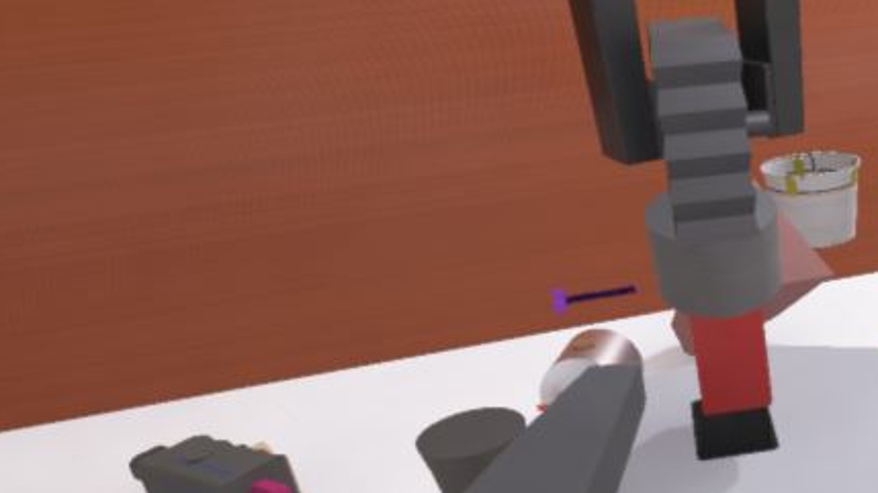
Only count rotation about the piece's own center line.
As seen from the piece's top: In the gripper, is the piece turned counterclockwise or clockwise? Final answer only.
clockwise
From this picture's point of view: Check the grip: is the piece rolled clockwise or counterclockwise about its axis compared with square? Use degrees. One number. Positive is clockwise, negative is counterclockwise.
21
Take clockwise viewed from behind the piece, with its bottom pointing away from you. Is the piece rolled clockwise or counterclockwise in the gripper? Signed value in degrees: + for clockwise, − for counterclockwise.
21
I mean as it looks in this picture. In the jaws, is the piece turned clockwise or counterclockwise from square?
clockwise
